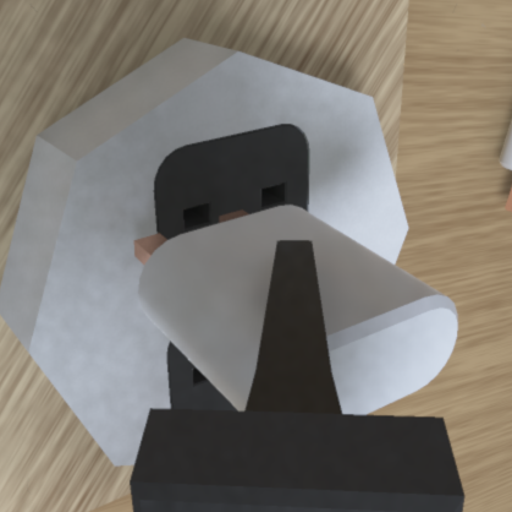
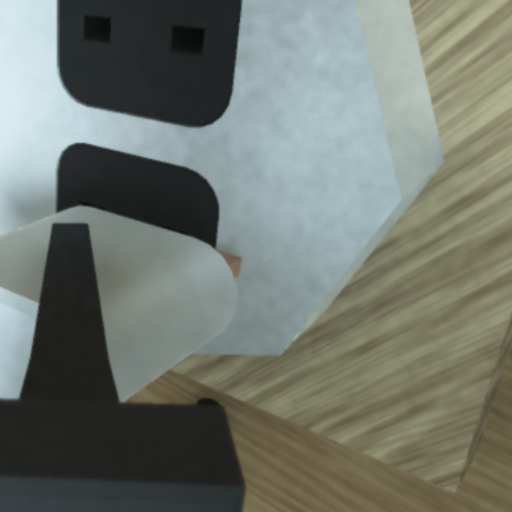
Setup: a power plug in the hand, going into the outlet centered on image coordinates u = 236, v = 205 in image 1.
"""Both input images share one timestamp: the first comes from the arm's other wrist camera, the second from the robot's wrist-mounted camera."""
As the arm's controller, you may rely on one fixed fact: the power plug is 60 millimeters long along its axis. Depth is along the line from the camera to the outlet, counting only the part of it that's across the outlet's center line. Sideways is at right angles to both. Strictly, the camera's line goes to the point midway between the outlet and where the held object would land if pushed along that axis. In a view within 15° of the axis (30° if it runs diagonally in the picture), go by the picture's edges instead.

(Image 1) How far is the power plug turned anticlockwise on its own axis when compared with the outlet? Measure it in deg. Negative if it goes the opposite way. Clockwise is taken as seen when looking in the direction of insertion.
0
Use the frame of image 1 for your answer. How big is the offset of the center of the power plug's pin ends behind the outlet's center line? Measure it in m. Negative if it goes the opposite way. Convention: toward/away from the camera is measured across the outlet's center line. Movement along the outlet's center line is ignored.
-0.0115
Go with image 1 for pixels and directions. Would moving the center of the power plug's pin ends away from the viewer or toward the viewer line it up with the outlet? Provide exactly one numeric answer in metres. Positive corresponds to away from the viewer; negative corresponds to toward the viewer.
0.0115
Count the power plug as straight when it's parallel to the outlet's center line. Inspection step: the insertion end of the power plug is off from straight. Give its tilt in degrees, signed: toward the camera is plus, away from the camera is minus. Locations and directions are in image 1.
3°
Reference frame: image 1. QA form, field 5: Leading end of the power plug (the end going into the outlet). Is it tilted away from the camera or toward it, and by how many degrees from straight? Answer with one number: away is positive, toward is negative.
-3°
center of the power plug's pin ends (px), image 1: [189, 231]
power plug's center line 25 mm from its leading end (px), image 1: [251, 280]
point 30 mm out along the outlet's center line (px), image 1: [316, 248]
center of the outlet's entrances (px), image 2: [129, 225]
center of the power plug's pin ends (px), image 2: [180, 246]
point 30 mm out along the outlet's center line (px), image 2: [48, 273]
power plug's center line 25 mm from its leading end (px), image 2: [113, 281]
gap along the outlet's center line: 0.0042 m
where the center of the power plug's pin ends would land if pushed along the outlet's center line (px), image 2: [190, 240]
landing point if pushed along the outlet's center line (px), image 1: [180, 225]
